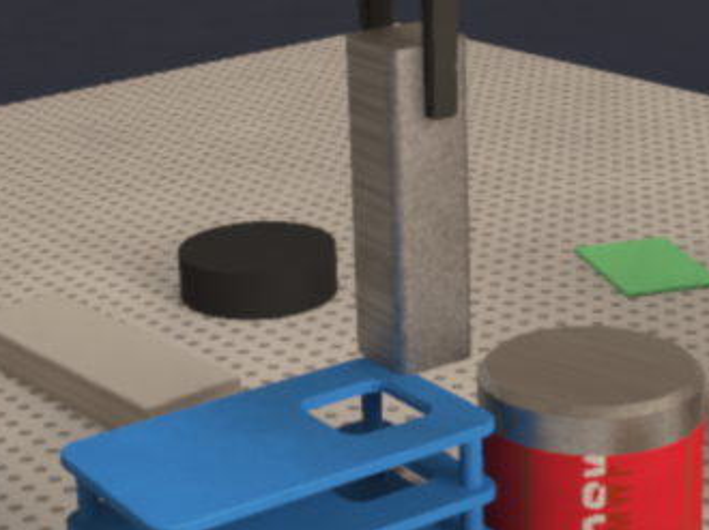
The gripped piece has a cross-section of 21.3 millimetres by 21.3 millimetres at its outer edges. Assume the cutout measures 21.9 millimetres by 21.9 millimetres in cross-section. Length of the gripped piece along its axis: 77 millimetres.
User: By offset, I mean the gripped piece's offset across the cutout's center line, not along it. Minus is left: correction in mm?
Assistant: -11.5 mm

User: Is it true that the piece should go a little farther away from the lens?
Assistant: No

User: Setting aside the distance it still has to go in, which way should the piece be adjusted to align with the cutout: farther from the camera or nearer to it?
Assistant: Nearer

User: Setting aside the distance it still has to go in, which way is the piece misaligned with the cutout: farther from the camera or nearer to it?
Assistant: Farther
